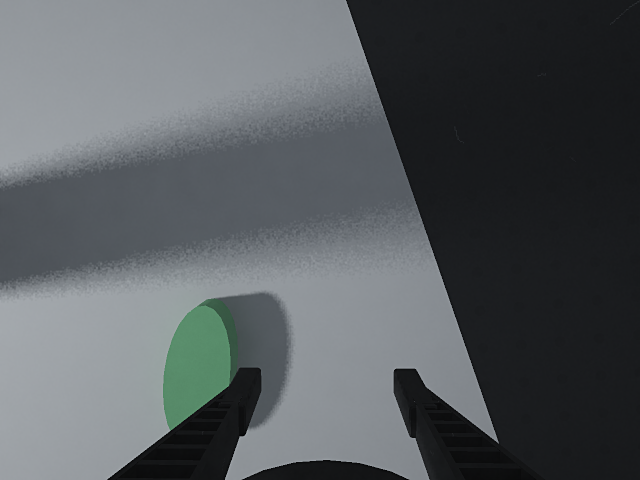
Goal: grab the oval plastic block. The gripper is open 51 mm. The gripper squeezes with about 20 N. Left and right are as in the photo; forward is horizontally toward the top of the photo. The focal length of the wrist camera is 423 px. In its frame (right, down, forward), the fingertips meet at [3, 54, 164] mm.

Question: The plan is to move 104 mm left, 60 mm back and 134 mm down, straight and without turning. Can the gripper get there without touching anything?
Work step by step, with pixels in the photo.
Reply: Path of the gripper's tip: [327, 380] to [181, 386]
Height above the table: 114 mm to -20 mm
After 124 mm, a finger hits the oval plastic block at [167, 378].
Answer: No.

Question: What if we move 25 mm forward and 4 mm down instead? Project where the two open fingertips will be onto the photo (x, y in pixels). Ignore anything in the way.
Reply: [262, 313] and [392, 313]

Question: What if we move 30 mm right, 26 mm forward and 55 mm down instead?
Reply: [336, 288] and [436, 289]
